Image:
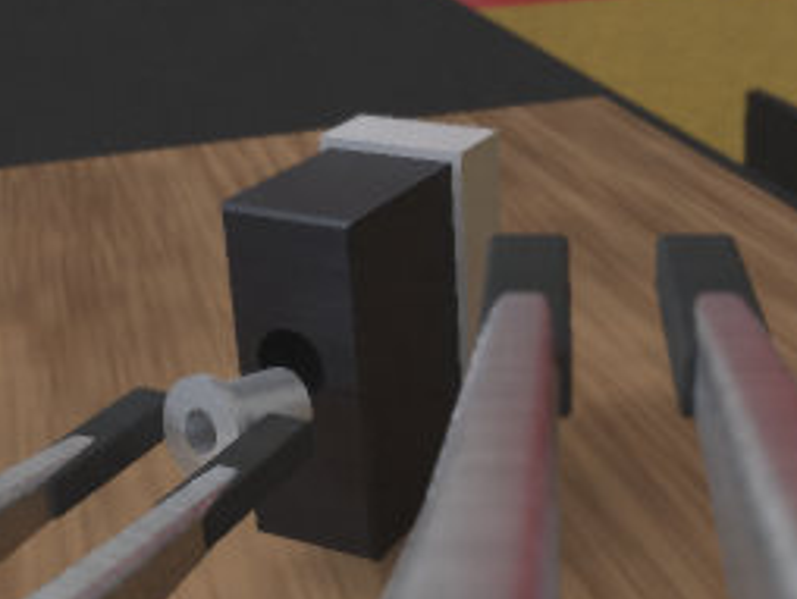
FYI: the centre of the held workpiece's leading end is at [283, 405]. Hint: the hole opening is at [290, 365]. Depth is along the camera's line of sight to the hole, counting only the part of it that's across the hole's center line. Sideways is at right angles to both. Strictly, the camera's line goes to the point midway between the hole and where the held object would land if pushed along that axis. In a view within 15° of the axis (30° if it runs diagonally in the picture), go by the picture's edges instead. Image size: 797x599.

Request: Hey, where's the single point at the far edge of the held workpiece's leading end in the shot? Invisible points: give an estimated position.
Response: [261, 422]

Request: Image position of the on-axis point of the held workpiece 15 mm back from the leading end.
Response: [220, 425]

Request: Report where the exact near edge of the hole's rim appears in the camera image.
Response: [314, 347]

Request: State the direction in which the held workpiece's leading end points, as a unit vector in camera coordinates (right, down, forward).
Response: [0.55, -0.11, 0.83]

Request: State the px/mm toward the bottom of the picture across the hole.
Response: 5.2

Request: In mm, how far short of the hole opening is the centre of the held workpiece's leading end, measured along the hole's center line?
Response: 8.9 mm

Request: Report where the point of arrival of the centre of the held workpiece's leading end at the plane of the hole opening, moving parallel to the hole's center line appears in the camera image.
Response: [310, 385]

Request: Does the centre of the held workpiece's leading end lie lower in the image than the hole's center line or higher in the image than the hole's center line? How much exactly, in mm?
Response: lower, 5.4 mm

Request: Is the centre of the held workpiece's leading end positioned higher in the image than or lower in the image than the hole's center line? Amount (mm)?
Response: lower, 5.4 mm

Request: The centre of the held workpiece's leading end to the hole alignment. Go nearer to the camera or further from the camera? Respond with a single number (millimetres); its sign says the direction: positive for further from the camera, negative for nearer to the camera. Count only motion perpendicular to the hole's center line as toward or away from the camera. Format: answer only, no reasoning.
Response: 0.9

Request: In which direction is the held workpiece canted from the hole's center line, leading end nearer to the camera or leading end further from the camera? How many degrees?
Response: nearer, 2°

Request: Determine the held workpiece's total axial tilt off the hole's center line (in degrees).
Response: 16°
